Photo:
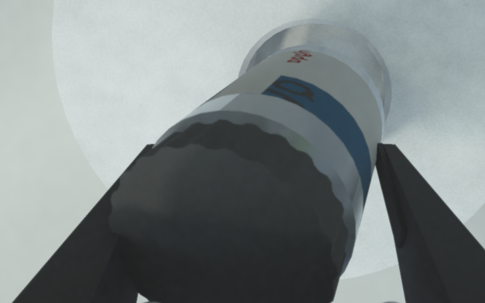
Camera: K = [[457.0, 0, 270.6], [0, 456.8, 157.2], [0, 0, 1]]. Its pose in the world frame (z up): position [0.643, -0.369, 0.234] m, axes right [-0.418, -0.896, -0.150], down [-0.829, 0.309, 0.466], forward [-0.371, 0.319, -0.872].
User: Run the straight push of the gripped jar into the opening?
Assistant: Not yet. Tilt the gripped jar's back end 9° right, pivoting on its leading end. Move the gripped jar 0.07 cm left and 0.28 cm toward the camera. Then slide it straight in.
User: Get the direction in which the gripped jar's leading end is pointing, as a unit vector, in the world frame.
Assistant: [-0.10, -0.13, -0.99]
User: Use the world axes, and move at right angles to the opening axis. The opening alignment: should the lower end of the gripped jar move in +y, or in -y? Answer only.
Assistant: -y
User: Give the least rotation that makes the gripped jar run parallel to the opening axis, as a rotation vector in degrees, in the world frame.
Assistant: [7, -6, 0]
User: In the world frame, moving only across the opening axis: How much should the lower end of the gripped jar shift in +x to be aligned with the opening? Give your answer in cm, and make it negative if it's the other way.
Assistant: 0.27
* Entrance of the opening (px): x=312, y=97
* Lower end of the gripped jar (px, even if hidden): x=310, y=117
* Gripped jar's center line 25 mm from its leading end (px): x=290, y=146
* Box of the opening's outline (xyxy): [242, 24, 385, 160]
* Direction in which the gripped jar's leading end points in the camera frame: [0.30, -0.41, 0.86]
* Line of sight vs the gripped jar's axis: 24°
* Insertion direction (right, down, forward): [0.15, -0.47, 0.87]
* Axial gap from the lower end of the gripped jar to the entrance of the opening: 1.10 cm
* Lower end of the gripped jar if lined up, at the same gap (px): x=309, y=109
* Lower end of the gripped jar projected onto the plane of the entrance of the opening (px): x=312, y=105
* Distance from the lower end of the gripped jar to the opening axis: 0.28 cm
